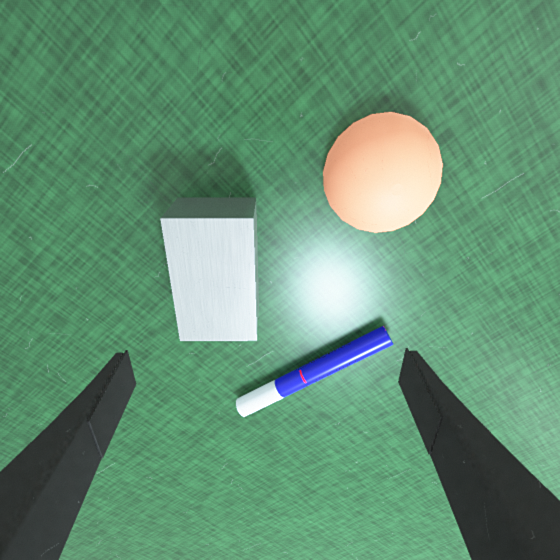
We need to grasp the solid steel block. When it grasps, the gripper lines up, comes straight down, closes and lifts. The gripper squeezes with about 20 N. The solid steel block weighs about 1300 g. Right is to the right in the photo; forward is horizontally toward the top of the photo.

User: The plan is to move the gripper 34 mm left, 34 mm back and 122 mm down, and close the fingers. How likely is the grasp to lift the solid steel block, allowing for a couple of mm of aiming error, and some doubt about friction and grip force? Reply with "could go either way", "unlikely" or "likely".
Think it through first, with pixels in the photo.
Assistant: Open fingertips: (154, 275) and (281, 275)
Their height above the table: 23 mm
Way in: clear.
The fingers overlap it by 18 mm from their tips.
Width at the pads: 50 mm
Once gripped, the pads press on it head-on.
Weight: about 1300 g
Center of mass: (217, 269), 3 mm horizontally from the middle of where it's gripped
The pads can hold that.
Answer: likely
